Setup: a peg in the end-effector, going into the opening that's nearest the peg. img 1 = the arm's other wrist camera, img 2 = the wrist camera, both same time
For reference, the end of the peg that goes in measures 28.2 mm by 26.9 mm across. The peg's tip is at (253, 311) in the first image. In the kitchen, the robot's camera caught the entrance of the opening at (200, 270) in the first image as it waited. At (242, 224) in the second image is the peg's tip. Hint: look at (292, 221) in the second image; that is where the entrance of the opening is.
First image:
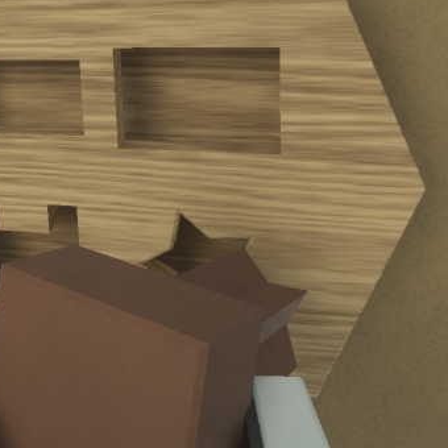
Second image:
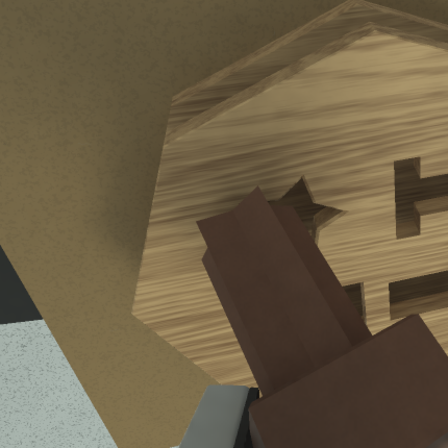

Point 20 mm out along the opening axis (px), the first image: (188, 316)
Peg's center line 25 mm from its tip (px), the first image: (208, 341)
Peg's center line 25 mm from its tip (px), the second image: (282, 299)
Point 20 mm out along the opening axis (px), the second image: (299, 271)
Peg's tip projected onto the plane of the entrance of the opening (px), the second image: (242, 212)
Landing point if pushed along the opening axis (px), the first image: (254, 299)
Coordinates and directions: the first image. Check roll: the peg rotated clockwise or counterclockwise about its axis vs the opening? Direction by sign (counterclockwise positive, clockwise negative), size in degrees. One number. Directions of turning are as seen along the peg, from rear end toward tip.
-6
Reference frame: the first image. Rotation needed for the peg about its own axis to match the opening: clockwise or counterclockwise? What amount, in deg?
6° counterclockwise
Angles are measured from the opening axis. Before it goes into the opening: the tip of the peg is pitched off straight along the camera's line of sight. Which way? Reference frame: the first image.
Away from the lens
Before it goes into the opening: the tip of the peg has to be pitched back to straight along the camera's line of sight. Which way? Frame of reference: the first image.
Toward the lens
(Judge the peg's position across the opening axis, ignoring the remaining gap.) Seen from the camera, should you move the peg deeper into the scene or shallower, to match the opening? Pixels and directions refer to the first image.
Shallower
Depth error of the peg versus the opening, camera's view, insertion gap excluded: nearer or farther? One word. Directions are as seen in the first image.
farther
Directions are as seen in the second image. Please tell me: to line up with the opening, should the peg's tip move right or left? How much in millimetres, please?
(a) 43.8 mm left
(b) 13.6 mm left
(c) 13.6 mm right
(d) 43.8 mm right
c
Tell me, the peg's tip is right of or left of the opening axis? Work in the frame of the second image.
Left
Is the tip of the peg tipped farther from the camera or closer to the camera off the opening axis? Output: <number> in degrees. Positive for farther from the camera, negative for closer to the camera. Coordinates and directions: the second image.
-15
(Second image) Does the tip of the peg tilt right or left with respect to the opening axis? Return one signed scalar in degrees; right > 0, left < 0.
-20
